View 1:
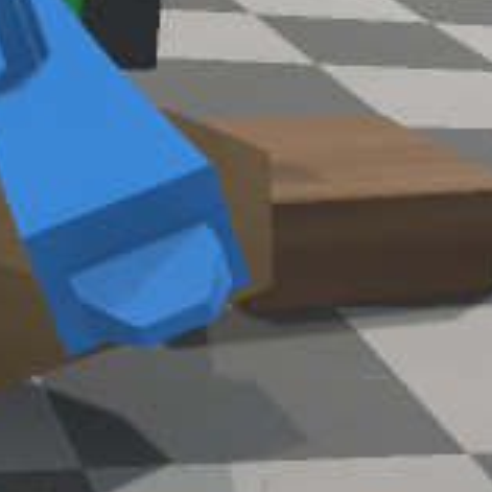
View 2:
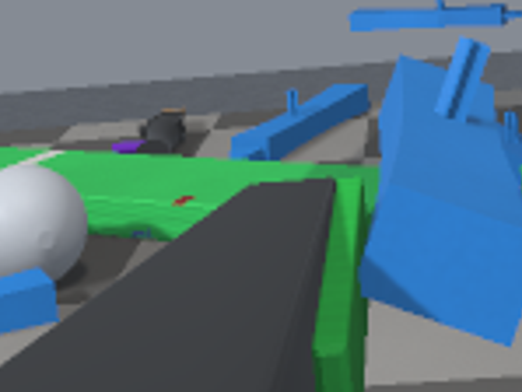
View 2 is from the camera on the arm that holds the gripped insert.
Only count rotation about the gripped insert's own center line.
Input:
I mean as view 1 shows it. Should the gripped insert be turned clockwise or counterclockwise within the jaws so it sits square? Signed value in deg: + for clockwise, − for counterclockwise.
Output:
24
